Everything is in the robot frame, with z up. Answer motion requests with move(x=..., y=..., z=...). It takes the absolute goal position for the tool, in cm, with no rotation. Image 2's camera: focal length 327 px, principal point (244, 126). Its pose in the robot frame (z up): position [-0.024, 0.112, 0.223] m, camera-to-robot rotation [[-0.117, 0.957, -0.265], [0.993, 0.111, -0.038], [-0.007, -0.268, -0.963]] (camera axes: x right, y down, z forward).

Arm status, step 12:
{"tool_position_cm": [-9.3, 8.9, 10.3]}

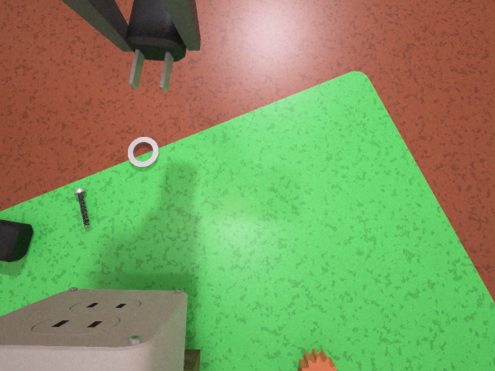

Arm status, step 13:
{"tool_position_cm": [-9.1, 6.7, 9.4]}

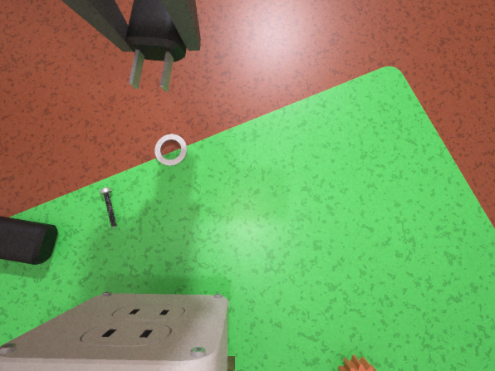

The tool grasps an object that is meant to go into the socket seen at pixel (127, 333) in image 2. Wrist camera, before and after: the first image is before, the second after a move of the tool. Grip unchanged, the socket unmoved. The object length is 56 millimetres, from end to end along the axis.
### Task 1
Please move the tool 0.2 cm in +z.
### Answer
move(x=-9.1, y=6.7, z=9.6)
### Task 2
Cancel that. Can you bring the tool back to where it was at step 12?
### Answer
move(x=-9.3, y=8.9, z=10.3)
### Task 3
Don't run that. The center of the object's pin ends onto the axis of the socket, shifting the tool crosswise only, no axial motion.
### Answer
move(x=-9.1, y=6.7, z=9.0)
